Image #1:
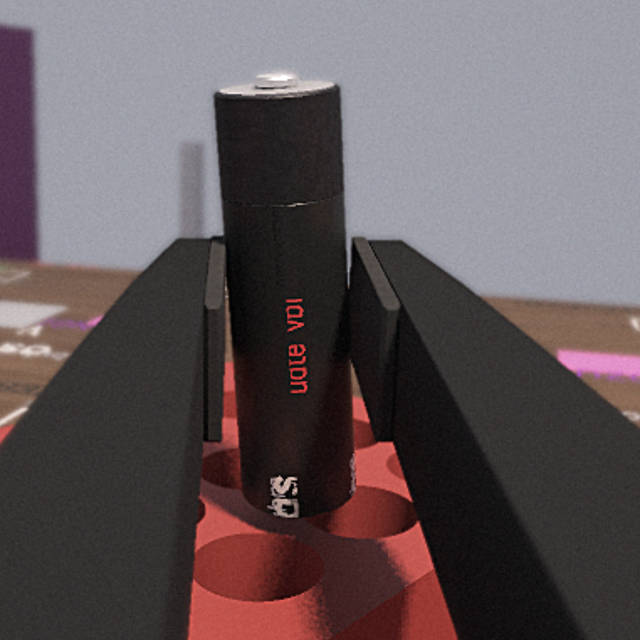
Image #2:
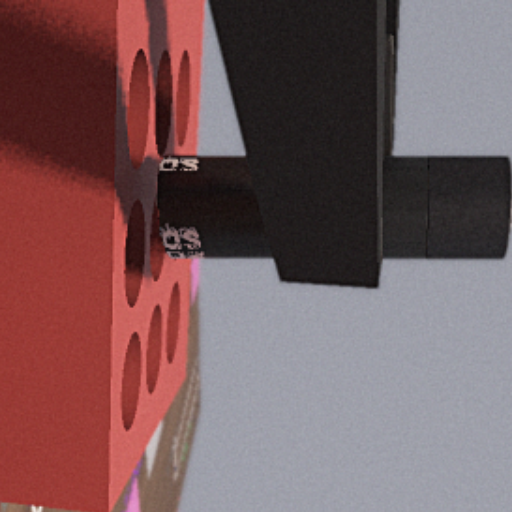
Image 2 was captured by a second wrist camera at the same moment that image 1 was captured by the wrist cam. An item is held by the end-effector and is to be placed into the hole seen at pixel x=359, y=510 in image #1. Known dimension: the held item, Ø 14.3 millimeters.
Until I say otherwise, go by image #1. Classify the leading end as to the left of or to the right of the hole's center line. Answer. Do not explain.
left
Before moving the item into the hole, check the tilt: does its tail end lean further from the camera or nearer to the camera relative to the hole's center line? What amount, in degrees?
7° nearer
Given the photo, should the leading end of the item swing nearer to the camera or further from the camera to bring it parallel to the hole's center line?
nearer
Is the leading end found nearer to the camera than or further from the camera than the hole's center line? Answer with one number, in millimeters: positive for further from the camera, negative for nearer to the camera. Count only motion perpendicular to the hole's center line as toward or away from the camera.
-2.0
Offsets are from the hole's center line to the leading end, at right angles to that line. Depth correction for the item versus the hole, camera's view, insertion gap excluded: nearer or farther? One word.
farther
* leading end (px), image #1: (299, 488)
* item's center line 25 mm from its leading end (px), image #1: (288, 299)
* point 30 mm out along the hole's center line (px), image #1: (365, 278)
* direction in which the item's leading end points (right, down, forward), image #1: [0.06, 0.96, 0.25]
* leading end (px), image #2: (166, 207)
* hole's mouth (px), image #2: (135, 254)
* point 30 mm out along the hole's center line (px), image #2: (339, 282)
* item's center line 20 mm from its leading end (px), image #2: (302, 208)
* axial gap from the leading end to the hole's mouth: 3.5 mm
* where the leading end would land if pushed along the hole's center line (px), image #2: (142, 204)
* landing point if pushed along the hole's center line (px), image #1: (298, 514)
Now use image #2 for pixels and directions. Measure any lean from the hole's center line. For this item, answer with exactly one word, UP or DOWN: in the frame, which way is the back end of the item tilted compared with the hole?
UP
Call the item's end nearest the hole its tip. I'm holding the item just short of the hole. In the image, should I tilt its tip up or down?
Up
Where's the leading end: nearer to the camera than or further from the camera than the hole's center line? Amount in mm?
3.6 mm further
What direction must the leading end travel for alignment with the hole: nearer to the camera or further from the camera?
nearer
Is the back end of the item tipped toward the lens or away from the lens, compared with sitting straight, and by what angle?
Toward the lens, 3°
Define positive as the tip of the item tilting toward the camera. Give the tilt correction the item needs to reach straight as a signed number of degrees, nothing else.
3
